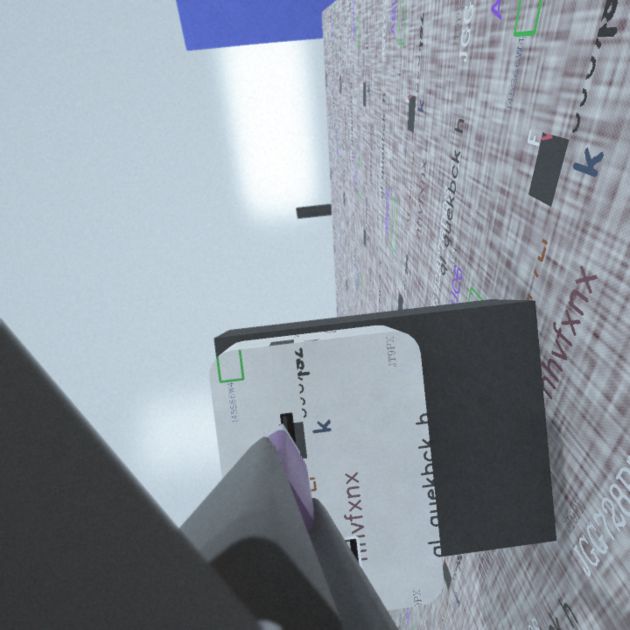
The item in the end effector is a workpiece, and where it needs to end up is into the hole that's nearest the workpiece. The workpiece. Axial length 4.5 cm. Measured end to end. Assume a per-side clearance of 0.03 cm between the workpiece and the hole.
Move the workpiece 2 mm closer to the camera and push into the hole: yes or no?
No. That move goes the wrong way. Turn the workpiece 24° clockwise, as seen from its back end. Shift the workpiece 2 mm farther from the camera. Then guide it straight in.
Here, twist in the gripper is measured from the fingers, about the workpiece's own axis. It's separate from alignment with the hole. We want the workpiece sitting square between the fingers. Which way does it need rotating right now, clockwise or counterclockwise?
It needs rotating counterclockwise, by 8°.
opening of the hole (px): (287, 428)
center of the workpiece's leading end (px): (285, 441)
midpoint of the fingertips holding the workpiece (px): (288, 478)
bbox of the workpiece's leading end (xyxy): [271, 423, 300, 458]
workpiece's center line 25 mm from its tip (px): (287, 472)
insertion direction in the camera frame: [-0.04, -0.04, 1.00]
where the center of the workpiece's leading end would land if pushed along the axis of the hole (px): (287, 424)
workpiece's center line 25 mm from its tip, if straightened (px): (283, 473)
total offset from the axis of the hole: 2 mm
